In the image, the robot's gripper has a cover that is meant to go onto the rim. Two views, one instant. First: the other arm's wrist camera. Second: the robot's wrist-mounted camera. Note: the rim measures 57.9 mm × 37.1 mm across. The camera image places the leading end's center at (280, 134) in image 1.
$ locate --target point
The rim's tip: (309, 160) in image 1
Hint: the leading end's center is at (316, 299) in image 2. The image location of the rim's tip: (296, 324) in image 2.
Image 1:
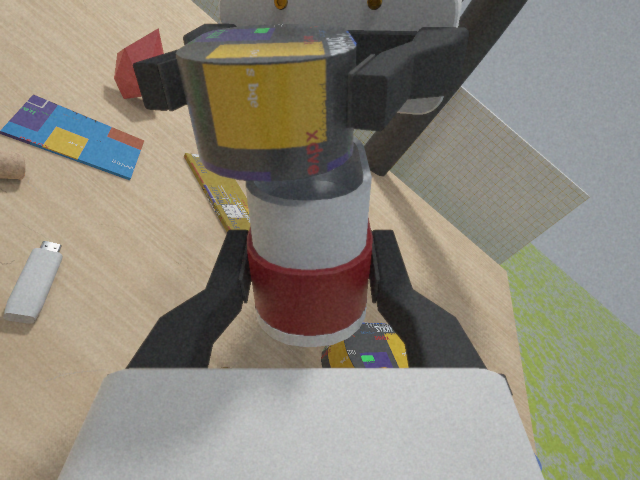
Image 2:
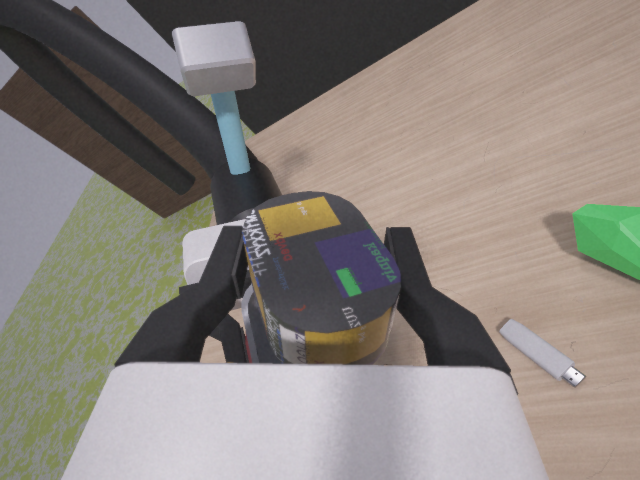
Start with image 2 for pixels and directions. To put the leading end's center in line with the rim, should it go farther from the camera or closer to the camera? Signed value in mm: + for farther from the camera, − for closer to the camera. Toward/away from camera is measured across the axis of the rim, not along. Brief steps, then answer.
Image 2: leading end at (316, 299), rim at (296, 324)
Image 1: leading end at (280, 134), rim at (309, 160)
Let g be the gap along the axis, d the offset away from image 2's camera, and s the offset to the right in image 2
s ≈ 8.1 mm
In image 2 it looks 7.9 mm out along the axis: 0.57 g + 0.82 d - 0.04 s = 7.9
In image 1 it looks 7.9 mm out along the axis: 0.91 g - 0.39 d + 0.1 s = 7.9
Solving: g = 9.3 mm, d = 3.6 mm
Answer: -3.6
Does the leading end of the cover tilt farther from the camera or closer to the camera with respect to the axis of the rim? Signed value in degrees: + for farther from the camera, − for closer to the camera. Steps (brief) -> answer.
If it were straight, the cover would be seen about 38° from end-on
It's seen about 39° from end-on
Its tail end leans 39 - 38 = 1° farther from the camera, so its leading end points closer to the camera
Answer: -1
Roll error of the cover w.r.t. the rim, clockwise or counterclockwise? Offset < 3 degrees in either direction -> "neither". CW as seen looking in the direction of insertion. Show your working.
Across its leading end, its midline runs from (260, 315) to (369, 284)
Matched to the rim, that would run from (260, 313) to (369, 285)
So it's rolled about 2° counterclockwise
Answer: neither
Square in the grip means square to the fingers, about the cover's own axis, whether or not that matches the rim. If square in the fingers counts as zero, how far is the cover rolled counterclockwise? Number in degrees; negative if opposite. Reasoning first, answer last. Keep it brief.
Across its leading end, its midline runs from (260, 315) to (369, 284)
Square in the fingers, that would run from (259, 298) to (374, 299)
So it's rolled about 21° counterclockwise
Answer: +21
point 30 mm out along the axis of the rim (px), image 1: (307, 57)
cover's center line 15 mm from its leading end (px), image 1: (275, 81)
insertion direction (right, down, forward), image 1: [0.00, 0.81, 0.59]
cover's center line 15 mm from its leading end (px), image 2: (316, 270)
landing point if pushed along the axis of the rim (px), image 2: (317, 314)
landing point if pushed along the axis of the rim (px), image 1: (281, 162)
